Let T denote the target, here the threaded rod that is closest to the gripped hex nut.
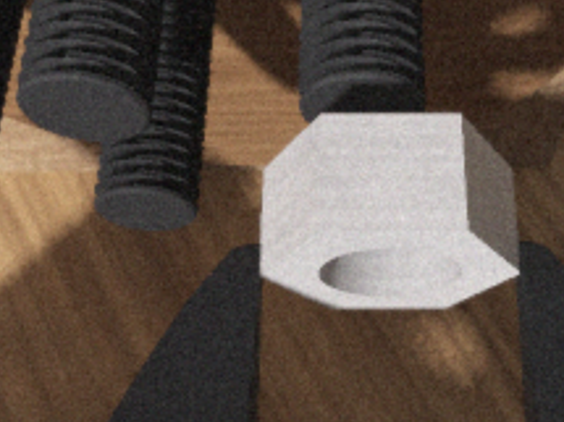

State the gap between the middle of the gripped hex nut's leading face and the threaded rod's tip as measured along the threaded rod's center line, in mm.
7 mm
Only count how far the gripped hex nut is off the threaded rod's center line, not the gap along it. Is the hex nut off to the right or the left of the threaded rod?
It's off to the right.
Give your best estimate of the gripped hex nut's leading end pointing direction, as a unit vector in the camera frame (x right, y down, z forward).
[-0.02, -0.91, 0.40]
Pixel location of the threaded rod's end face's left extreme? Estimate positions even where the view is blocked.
(302, 112)
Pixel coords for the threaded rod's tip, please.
(362, 111)
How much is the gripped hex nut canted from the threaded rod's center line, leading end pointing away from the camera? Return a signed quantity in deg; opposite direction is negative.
-0.1
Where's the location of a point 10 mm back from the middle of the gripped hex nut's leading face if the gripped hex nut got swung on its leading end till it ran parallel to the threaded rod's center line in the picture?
(389, 244)
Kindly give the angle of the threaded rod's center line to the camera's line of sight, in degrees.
58.9°
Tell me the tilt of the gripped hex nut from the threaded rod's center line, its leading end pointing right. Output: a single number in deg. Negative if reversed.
0.0
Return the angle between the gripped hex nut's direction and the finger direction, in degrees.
0.4°
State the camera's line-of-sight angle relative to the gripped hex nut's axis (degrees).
62.9°
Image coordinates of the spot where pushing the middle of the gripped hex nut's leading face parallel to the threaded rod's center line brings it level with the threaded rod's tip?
(387, 116)
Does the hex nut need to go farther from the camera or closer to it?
Closer to the camera, by 1 mm.
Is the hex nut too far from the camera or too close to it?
Too far from the camera, by 1 mm.
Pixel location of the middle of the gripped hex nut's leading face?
(388, 166)
